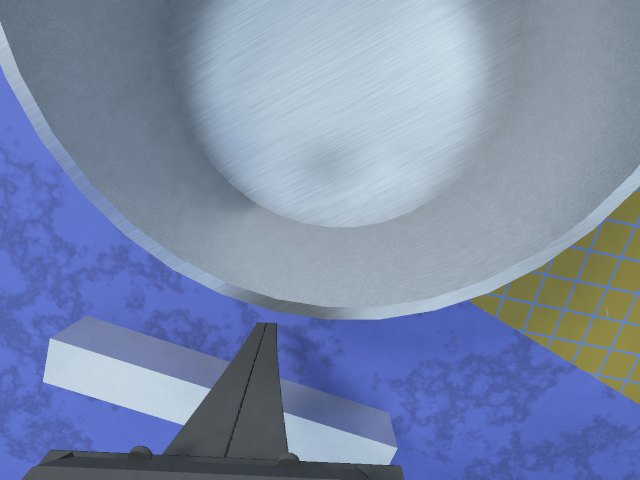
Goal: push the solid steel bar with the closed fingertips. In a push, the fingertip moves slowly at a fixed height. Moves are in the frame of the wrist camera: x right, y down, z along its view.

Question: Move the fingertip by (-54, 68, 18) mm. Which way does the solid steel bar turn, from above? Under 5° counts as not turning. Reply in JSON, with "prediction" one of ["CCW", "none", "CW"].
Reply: {"prediction": "CCW"}

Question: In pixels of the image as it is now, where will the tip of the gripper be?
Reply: (164, 455)

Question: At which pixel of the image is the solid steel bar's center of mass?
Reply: (229, 398)

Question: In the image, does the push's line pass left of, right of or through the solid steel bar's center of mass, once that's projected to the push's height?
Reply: Left of it
